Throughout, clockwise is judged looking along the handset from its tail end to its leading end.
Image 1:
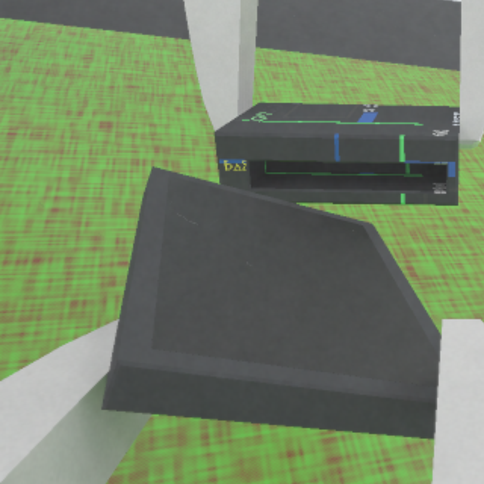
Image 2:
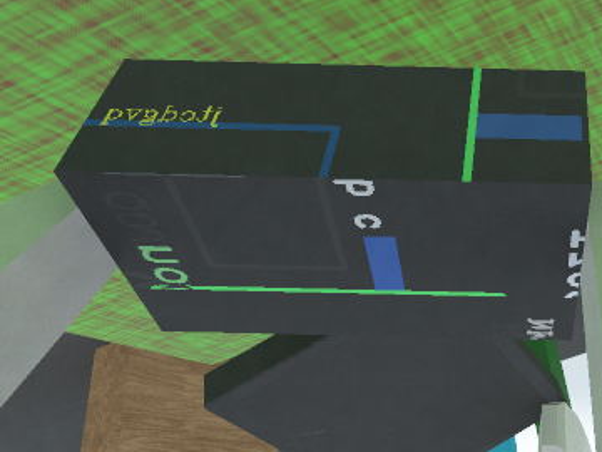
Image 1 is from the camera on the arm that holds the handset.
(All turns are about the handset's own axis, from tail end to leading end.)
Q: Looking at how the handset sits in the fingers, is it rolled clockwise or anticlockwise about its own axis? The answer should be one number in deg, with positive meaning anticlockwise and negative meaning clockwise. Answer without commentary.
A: -23
